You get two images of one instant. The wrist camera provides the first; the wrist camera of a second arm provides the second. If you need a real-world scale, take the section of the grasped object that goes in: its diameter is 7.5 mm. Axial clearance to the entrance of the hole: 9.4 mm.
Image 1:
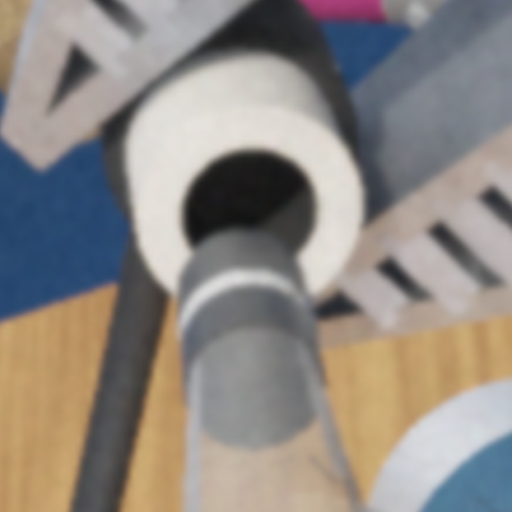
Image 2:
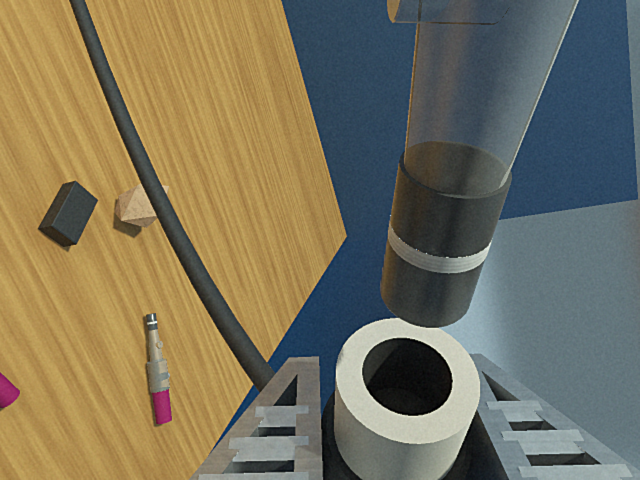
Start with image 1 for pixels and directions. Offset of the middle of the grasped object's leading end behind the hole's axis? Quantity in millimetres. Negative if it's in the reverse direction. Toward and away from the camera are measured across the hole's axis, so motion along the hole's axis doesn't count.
0

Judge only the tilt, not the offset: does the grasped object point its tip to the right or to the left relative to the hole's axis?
Right

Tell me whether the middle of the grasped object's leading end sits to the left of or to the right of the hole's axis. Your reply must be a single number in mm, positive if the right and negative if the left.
-2

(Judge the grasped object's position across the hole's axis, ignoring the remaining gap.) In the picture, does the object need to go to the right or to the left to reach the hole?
It needs to go to the right.
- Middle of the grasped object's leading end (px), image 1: (241, 288)
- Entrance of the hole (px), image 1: (249, 213)
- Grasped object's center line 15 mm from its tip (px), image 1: (258, 409)
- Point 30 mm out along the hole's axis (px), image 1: (313, 448)
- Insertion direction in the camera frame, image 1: [-0.03, -0.51, 0.86]
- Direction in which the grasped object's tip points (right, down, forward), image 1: [0.02, -0.51, 0.86]
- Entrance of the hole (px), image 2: (406, 373)
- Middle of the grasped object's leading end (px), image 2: (423, 295)
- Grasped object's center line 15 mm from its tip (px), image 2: (463, 131)
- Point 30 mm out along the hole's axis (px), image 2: (474, 54)
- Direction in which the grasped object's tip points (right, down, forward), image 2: [-0.03, 0.77, 0.64]
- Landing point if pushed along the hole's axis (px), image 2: (410, 360)
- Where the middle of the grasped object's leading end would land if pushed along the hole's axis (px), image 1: (225, 225)

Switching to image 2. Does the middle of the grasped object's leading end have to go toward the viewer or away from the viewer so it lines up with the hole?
Toward

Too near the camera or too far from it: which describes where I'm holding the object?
Too far from it.
